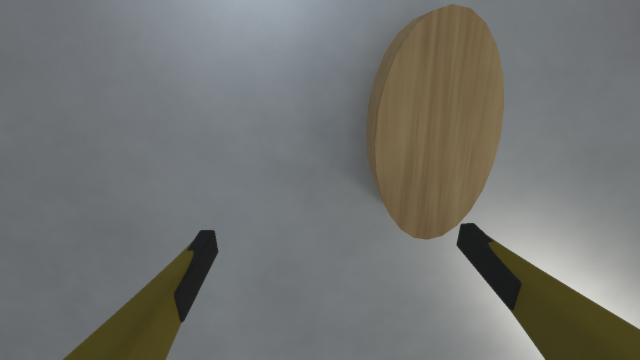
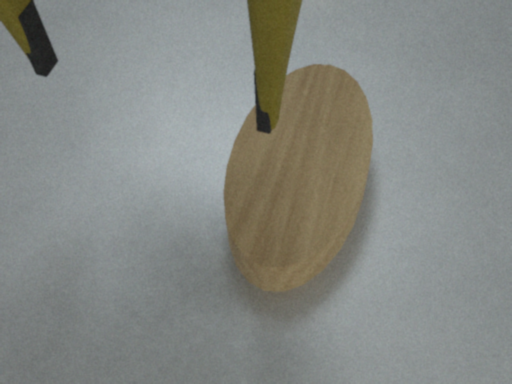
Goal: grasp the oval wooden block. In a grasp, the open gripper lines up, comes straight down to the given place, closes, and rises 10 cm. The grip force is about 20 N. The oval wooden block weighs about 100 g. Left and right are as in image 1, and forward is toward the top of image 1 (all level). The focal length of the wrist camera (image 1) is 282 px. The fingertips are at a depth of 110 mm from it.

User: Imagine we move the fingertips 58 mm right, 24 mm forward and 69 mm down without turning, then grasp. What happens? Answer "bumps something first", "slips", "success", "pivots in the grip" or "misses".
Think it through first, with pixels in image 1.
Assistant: Open fingertips: (346, 137) and (504, 134)
Their height above the table: 8 mm
Way in: clear.
The fingers overlap it by 18 mm from their tips.
Width at the pads: 66 mm
Once gripped, the pads press on it head-on.
Weight: about 100 g
Center of mass: (428, 134), 2 mm horizontally from the middle of where it's gripped
The pads can hold that.
Answer: success

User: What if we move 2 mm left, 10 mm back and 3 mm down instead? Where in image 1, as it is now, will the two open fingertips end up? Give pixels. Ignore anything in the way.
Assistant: (217, 258) and (445, 251)

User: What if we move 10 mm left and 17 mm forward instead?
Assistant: (183, 200) and (440, 194)

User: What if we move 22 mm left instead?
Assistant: (157, 242) and (401, 235)

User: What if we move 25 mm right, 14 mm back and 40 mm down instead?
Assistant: (289, 219) and (462, 215)
